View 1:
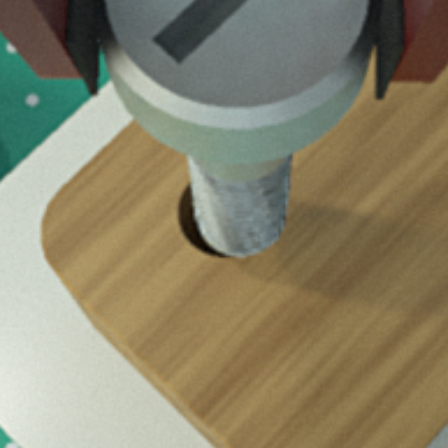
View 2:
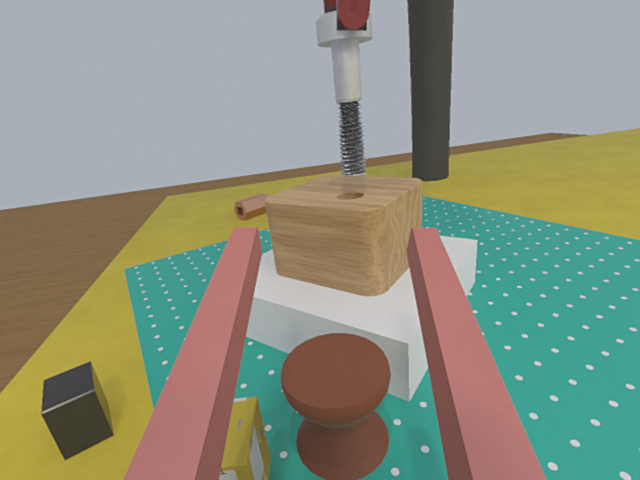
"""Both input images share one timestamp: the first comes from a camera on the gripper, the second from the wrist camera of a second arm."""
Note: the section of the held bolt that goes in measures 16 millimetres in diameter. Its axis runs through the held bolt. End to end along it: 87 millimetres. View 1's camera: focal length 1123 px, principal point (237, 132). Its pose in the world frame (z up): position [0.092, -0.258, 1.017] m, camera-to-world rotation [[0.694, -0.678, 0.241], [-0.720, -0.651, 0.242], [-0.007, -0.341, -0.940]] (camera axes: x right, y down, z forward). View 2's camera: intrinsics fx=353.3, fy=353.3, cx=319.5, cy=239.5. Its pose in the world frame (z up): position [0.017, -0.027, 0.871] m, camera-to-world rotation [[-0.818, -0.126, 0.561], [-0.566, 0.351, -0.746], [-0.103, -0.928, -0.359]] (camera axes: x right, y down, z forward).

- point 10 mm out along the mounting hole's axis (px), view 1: (222, 196)
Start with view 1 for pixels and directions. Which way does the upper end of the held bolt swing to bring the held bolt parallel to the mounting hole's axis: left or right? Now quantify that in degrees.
0.0°
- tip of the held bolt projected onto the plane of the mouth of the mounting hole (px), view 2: (355, 193)
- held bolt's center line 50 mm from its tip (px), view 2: (348, 88)
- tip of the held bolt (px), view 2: (353, 174)
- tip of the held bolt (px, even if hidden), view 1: (241, 214)
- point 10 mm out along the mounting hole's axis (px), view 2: (349, 180)
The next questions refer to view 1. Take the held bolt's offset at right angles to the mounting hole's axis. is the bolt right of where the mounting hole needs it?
yes
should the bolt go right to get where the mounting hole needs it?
no
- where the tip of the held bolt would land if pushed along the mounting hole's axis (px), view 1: (241, 232)
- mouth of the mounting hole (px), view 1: (223, 212)
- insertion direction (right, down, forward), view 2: [0.10, 0.93, 0.36]
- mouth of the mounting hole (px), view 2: (350, 195)
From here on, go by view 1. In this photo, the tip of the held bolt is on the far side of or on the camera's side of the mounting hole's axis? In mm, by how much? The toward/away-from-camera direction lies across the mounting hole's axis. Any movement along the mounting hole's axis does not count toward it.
camera's side, 4.2 mm
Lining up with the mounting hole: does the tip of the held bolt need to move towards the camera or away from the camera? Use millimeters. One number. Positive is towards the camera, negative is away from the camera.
-4.2
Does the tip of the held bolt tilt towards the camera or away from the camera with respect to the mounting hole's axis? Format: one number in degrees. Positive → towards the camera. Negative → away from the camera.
0.0
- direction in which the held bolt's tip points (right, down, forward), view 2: [0.10, 0.93, 0.36]
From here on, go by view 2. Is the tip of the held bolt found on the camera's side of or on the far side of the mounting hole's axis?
far side
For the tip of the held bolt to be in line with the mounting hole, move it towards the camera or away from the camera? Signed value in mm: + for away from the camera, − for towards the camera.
-4.1
